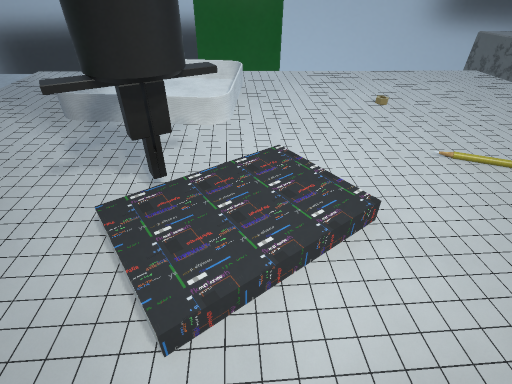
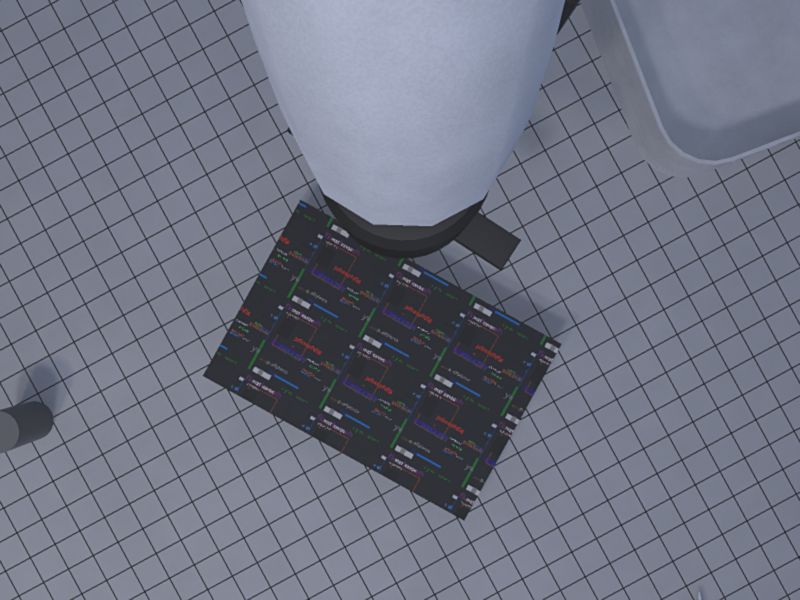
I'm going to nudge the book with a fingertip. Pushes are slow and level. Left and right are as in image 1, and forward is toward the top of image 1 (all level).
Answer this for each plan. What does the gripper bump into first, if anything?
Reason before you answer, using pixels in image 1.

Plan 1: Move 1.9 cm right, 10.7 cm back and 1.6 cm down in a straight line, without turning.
Path of the gripper's tip: (158, 174) to (147, 276)
Height above the table: 1.6 cm to 0.0 cm
After 2.1 cm, a finger hits the book at (165, 190).
Answer: The book
